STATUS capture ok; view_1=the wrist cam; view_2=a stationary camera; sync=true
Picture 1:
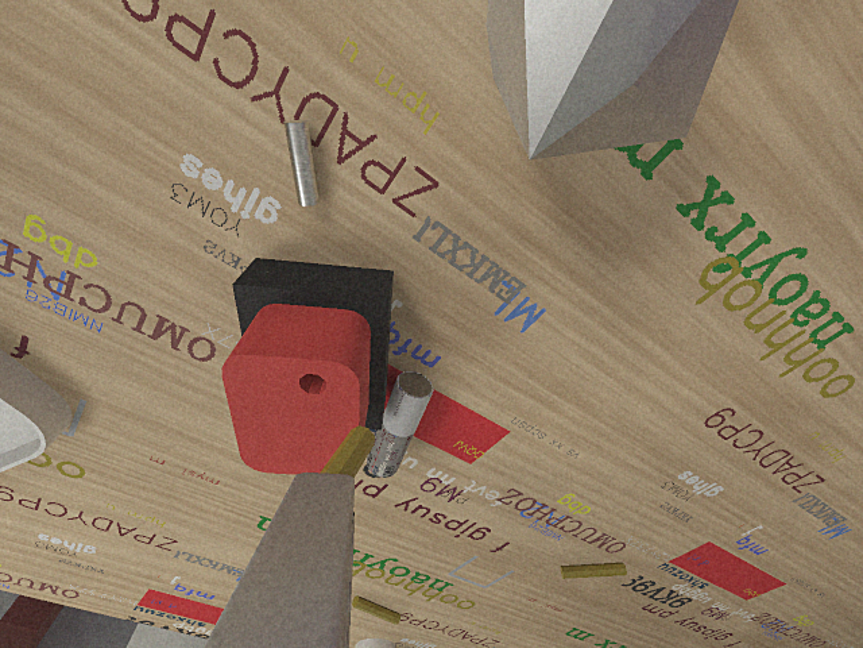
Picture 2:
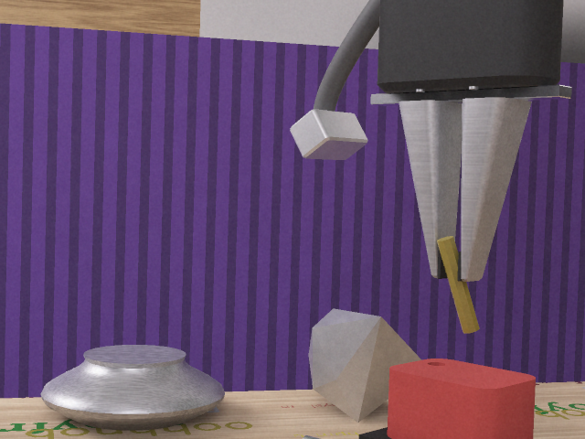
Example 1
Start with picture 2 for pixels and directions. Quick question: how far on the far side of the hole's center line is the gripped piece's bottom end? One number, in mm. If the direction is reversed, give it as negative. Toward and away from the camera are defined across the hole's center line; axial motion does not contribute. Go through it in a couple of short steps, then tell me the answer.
Picture 2: leading end at [471, 330], hole at [436, 364]
Picture 1: leading end at [362, 437], hole at [312, 384]
Let g be the gap along the axis, d the offset away from picture 2's camera, and s the offset to the right in picture 2
s ≈ 17.7 mm
In picture 2 it looks 19.3 mm out along the axis: 0.98 g + 0.19 d = 19.3
In picture 1 it looks 12.5 mm out along the axis: 0.69 g - 0.56 d + 0.45 s = 12.5
Solving: g = 17.2 mm, d = 13.1 mm
=> 13.1
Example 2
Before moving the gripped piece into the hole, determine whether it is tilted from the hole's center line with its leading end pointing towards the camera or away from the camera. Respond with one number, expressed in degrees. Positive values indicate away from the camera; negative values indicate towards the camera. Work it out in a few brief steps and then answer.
If it were straight, the gripped piece would be seen about 81° from end-on
It's seen about 74° from end-on
Its rear end leans 81 - 74 = 7° towards the camera, so its leading end points away from the camera
=> 7
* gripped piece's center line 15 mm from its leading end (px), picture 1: [343, 465]
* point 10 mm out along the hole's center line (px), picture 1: [306, 403]
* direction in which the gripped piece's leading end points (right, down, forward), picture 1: [0.24, -0.35, 0.91]
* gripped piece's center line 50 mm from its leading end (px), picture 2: [446, 244]
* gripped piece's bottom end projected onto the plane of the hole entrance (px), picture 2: [469, 361]
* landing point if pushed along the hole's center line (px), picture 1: [368, 402]
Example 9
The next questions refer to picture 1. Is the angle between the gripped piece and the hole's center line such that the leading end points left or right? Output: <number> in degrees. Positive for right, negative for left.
18
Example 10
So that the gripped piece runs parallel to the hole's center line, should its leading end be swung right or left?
left
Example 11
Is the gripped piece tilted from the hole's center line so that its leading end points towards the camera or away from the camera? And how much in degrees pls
away, 7°
